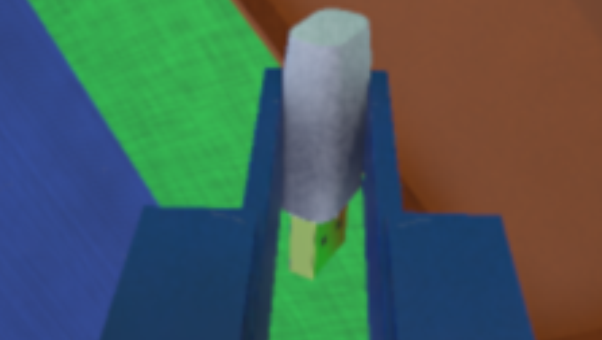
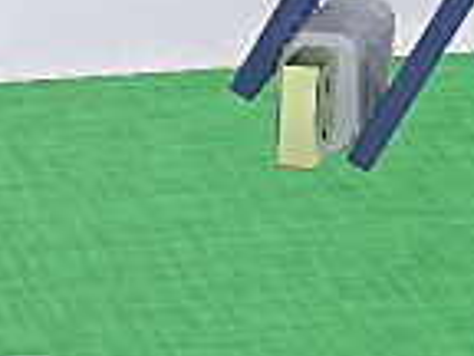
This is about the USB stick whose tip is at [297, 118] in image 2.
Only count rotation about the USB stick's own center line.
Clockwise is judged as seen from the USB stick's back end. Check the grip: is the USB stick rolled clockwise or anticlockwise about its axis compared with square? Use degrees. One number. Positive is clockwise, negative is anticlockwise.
27
